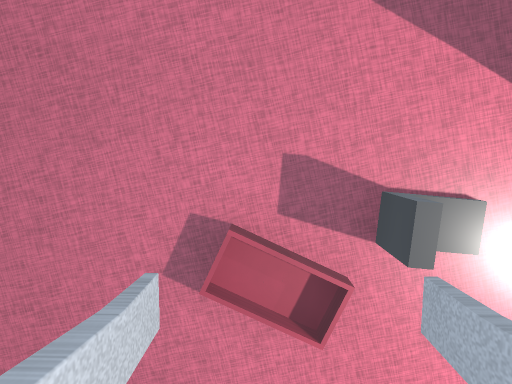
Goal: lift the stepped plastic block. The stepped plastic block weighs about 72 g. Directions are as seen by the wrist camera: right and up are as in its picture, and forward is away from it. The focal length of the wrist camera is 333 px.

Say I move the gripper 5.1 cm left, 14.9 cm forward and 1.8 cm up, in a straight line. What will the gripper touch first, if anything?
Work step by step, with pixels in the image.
Path of the gripper's tip: (289, 303) to (206, 217)
Height above the table: 17.1 cm to 2.2 cm
Nothing is in the way.
Answer: Nothing
